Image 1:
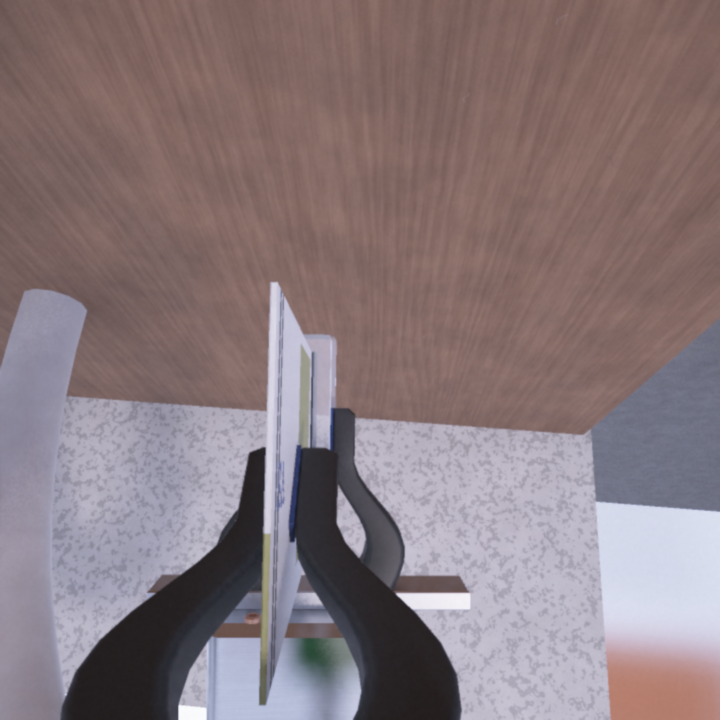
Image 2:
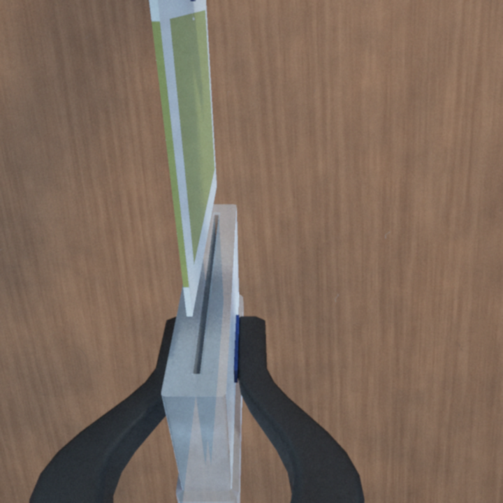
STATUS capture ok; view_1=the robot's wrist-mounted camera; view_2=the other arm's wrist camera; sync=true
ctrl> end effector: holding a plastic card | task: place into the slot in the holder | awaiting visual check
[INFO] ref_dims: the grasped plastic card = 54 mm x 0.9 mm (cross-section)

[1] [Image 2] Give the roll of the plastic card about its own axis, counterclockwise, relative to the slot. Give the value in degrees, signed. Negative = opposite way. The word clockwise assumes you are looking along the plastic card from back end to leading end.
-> 0
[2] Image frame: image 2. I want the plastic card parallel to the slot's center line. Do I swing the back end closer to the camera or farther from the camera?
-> Closer
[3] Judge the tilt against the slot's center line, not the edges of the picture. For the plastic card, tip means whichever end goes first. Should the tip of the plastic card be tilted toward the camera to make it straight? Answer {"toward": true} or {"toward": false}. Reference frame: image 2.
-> {"toward": false}
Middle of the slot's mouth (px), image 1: x=309, y=444
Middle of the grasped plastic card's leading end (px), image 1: x=308, y=450
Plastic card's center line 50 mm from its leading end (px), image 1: x=292, y=464
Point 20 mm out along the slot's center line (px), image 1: x=306, y=455
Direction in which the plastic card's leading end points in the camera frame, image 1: [-0.03, 0.10, 0.99]
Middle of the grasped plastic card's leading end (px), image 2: x=205, y=235
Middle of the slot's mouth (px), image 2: x=208, y=274
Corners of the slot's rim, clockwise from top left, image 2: x=214, y=215, x=218, y=215, x=200, y=367, x=193, y=367
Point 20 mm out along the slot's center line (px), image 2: x=202, y=199
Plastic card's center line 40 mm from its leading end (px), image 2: x=189, y=24
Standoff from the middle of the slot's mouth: 11.2 mm
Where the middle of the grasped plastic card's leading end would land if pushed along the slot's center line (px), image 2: x=208, y=275
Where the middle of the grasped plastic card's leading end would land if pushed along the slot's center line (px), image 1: x=310, y=444
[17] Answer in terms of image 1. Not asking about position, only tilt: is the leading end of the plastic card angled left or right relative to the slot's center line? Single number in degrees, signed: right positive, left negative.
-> 1
